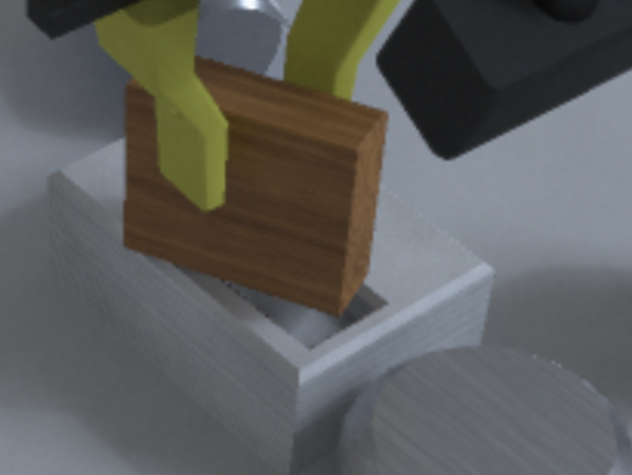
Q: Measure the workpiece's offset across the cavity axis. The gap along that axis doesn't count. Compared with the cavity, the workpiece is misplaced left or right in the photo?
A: Left
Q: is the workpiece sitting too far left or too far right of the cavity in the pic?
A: too far left
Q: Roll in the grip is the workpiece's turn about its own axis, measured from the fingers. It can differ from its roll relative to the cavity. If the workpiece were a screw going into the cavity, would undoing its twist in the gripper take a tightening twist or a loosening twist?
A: It would take a tightening twist of 27.7 degrees.
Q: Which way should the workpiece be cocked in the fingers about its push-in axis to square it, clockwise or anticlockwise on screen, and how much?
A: clockwise, 27.7°
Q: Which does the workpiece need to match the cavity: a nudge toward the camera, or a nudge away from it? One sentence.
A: It needs a nudge away from the camera.
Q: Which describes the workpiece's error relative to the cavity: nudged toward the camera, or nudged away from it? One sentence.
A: It's nudged toward the camera.
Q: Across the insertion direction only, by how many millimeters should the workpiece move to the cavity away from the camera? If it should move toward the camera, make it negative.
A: +4.6 mm
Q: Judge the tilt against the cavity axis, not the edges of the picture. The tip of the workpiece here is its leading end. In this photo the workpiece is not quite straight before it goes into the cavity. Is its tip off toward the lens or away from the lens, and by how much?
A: Toward the lens, 3.5°
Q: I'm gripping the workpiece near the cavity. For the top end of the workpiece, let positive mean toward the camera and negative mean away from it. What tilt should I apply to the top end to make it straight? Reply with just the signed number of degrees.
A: 3.5
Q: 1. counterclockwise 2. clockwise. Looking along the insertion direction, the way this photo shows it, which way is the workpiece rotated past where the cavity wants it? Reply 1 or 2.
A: 1
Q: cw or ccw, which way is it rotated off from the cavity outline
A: ccw
